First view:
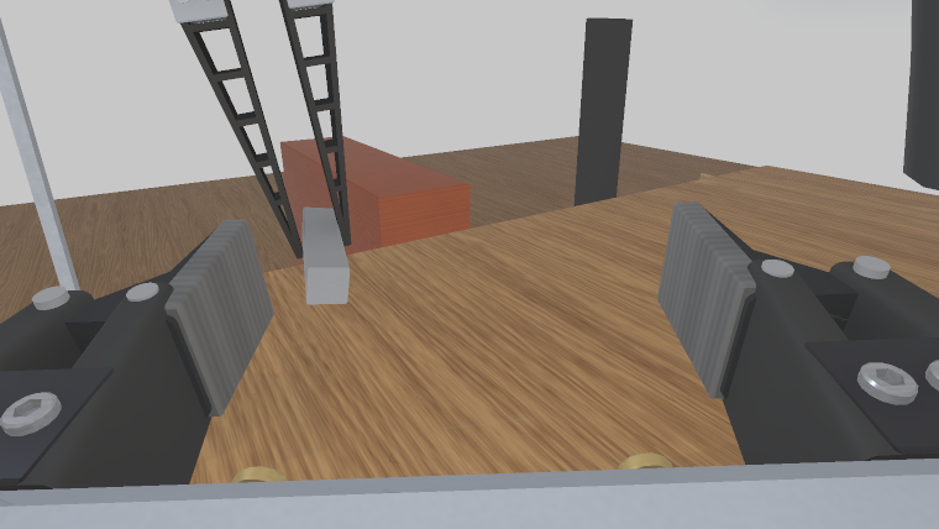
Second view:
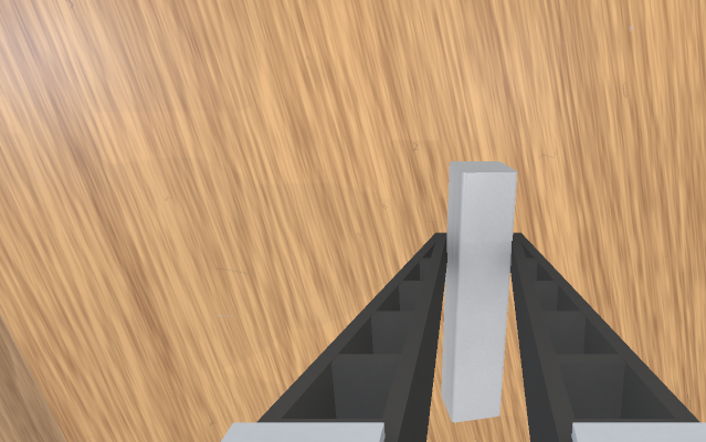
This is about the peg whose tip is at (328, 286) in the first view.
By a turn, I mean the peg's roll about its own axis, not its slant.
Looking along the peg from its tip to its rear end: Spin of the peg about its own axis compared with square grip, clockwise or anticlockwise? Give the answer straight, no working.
clockwise
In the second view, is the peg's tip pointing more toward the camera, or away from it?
away
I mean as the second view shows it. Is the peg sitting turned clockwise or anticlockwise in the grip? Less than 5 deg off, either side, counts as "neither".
anticlockwise
